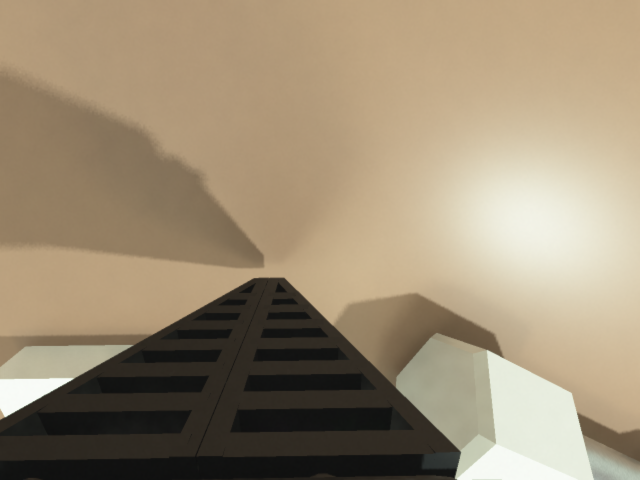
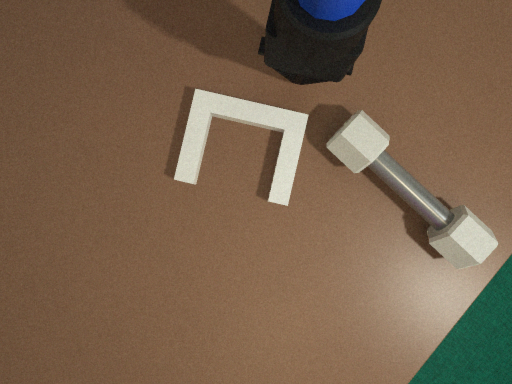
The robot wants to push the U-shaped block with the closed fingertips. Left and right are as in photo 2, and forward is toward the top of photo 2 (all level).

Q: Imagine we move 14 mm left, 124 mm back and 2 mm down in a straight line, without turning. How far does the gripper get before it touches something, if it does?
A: About 31 mm
